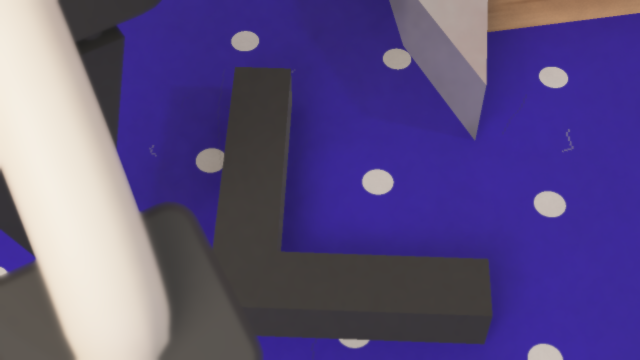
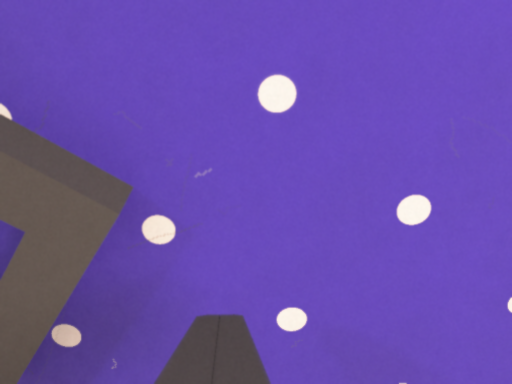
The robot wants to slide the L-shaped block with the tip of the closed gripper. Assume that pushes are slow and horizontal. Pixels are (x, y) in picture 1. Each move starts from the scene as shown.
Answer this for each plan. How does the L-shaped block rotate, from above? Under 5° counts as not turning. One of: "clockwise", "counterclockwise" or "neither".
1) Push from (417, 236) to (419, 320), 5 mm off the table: clockwise
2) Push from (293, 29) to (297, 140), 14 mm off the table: neither
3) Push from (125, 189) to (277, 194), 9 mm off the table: clockwise
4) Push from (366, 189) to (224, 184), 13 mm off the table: counterclockwise
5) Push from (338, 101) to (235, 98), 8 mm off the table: counterclockwise
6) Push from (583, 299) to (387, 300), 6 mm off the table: clockwise
